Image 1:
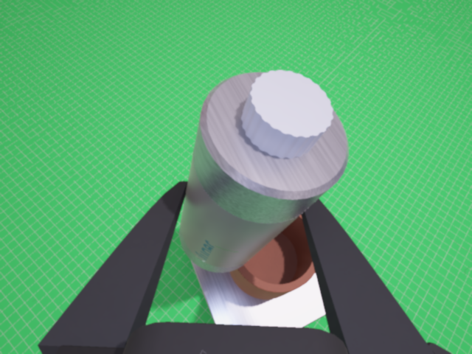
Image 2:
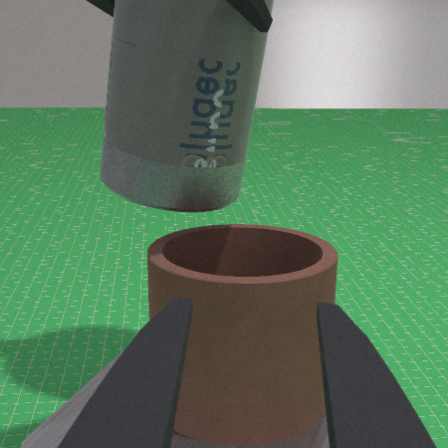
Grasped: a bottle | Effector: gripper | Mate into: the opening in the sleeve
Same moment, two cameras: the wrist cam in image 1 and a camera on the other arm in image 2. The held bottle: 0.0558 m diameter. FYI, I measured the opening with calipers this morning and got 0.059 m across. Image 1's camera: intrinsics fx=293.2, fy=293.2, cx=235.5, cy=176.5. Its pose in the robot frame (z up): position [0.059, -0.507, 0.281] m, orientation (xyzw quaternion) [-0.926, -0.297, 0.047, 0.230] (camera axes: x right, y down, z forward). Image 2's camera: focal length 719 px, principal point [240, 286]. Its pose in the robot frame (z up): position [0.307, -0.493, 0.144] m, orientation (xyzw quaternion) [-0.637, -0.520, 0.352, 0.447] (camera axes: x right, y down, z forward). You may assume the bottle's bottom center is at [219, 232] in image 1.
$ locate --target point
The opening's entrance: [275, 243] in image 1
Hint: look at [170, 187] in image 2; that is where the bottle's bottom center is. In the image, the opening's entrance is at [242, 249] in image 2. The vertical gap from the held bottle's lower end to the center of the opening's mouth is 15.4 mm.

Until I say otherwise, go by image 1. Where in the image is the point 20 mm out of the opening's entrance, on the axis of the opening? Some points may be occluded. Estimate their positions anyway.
[280, 235]
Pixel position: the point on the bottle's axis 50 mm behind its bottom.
[234, 204]
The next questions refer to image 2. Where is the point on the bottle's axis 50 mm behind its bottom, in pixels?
[186, 60]
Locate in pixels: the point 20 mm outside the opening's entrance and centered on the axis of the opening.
[243, 196]
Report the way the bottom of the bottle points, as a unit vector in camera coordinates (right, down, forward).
[-0.17, 0.89, 0.43]
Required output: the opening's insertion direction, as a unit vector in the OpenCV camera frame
[-0.02, 0.94, 0.35]
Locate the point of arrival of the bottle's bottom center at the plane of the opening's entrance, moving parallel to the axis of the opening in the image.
[170, 225]
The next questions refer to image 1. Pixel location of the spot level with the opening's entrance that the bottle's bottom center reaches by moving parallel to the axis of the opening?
[219, 238]
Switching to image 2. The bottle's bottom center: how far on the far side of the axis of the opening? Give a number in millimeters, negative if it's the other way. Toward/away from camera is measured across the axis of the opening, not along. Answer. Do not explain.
32.8
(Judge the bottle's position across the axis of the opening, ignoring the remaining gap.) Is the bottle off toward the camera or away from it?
away
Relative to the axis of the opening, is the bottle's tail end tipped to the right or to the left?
right
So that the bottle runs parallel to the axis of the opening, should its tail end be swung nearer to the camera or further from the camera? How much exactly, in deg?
further, 6°
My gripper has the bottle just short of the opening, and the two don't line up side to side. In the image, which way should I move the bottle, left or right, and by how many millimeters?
Right, 27.7 mm
